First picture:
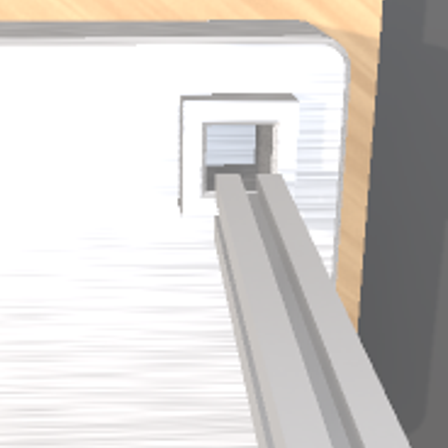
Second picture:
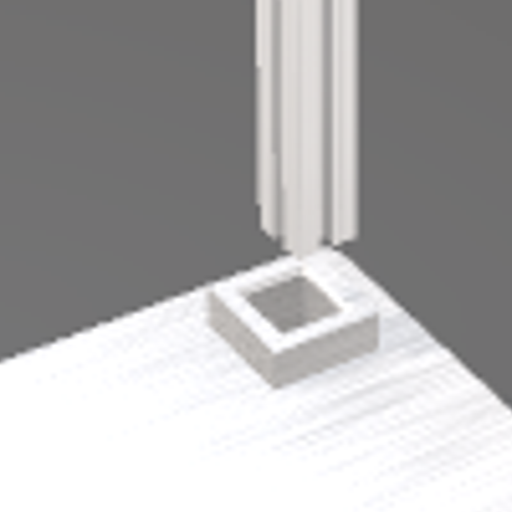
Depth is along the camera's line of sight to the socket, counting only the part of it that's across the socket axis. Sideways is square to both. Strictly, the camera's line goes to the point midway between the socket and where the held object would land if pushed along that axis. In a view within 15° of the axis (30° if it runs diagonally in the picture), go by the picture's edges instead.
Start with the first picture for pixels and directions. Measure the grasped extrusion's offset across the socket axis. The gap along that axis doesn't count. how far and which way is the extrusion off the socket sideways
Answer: 2 mm left
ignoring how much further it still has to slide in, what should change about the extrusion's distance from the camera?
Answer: make it closer
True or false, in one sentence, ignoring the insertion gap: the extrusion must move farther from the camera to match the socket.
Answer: False, it must not move farther from the camera.
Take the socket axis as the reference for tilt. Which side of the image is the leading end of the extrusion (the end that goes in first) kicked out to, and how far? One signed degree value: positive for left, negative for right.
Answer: -2°
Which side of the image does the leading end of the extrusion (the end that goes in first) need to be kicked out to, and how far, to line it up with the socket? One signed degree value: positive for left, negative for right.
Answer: 2°
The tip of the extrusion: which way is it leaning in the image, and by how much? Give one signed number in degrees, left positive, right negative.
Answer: -2°
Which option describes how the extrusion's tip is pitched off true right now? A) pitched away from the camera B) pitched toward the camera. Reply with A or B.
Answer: A
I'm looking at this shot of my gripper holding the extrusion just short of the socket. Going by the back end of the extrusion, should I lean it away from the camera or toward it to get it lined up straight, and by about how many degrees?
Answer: Away from the camera, 2°
